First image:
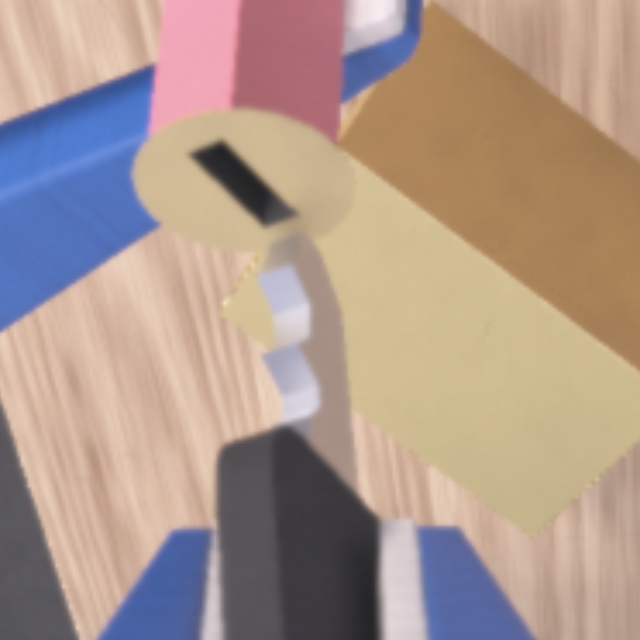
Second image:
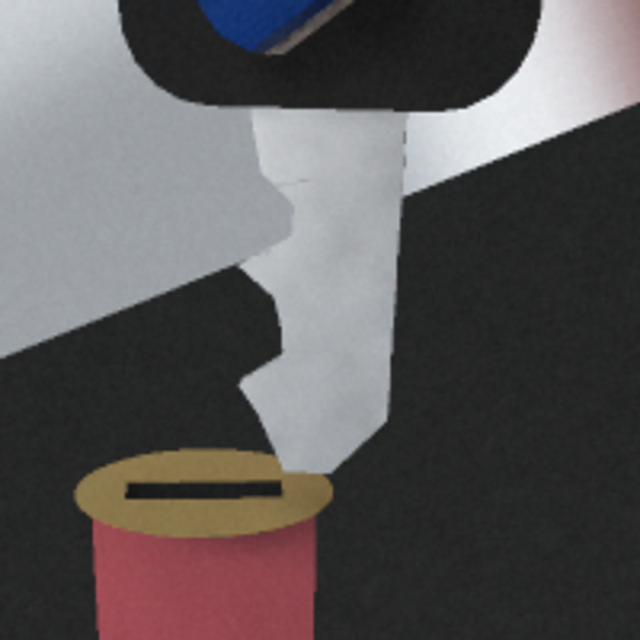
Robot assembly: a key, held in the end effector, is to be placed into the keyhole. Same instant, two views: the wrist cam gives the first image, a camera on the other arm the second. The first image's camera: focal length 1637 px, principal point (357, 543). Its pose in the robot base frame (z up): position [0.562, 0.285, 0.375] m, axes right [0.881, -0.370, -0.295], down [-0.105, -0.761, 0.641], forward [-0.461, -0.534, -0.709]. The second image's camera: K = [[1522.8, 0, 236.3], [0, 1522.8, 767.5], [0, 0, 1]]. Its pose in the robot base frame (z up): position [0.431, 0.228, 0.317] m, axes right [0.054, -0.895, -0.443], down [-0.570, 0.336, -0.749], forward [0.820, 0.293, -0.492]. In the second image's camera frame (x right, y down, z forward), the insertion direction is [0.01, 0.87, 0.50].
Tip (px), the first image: (295, 247)
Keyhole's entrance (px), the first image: (244, 184)
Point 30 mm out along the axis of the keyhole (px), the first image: (213, 613)
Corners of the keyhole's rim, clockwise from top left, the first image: (186, 153), (223, 137), (300, 215), (264, 228)
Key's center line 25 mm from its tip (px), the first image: (323, 583)
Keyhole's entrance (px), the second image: (204, 490)
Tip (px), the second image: (308, 467)
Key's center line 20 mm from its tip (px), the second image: (326, 70)
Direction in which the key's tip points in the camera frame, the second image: [-0.03, 0.92, 0.40]
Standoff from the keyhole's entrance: 1 mm
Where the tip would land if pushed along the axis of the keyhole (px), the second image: (308, 488)
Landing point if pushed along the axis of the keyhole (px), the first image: (296, 232)
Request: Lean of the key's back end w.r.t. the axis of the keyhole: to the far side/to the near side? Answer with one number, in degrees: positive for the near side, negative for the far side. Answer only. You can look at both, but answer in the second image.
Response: -7
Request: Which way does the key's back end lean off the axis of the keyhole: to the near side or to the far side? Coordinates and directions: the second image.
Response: Far side
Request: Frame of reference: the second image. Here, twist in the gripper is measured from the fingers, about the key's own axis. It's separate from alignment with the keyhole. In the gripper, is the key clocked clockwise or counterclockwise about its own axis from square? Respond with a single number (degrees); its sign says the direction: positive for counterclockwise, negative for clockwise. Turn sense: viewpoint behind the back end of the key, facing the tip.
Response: 24
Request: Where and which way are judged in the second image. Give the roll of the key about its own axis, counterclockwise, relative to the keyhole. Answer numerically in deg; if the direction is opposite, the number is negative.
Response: -8
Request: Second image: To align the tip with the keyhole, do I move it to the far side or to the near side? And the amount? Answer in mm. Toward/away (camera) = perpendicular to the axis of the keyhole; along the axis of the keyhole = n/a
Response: 0 mm
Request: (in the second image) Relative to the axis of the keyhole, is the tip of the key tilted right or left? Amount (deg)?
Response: Left, 2 degrees
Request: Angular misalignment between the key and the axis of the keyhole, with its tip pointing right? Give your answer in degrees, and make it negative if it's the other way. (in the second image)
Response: -2
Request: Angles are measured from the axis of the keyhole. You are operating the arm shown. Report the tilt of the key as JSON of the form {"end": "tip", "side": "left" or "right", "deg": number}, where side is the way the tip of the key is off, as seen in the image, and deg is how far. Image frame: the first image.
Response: {"end": "tip", "side": "left", "deg": 6}
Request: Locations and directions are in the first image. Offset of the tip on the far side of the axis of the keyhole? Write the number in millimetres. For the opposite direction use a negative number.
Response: 5
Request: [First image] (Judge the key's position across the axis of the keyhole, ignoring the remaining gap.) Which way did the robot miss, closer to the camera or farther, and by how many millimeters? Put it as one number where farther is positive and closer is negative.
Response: +5 mm
